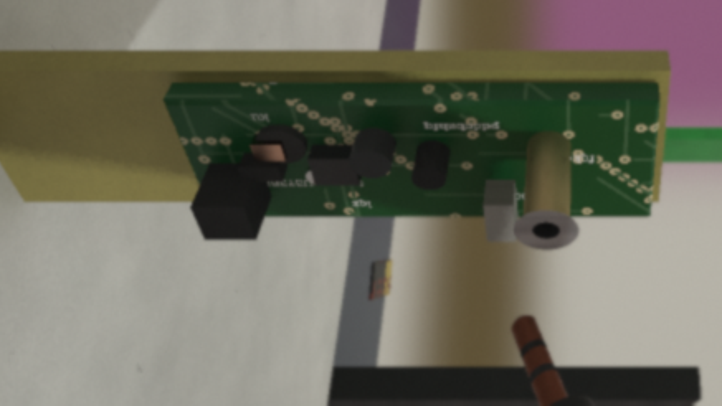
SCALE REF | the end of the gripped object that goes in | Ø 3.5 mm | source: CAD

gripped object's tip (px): [521, 321]

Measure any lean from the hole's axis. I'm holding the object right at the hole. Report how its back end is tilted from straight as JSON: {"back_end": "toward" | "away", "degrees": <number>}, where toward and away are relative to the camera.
{"back_end": "toward", "degrees": 6}
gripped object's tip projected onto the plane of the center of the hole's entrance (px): [525, 254]

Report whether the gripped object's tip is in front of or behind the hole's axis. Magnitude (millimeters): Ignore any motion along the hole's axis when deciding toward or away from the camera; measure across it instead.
5.9 mm behind

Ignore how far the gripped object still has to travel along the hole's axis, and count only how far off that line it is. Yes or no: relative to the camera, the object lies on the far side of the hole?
Yes
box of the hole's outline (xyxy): [532, 222, 560, 238]
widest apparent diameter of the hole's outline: 28 px
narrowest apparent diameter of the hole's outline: 17 px

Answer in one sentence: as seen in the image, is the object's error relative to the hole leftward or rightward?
Its error is leftward.

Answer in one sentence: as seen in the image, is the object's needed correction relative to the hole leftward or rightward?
Its needed correction is rightward.
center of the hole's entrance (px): [546, 230]
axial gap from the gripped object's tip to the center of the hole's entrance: 10.0 mm

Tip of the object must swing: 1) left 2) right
2
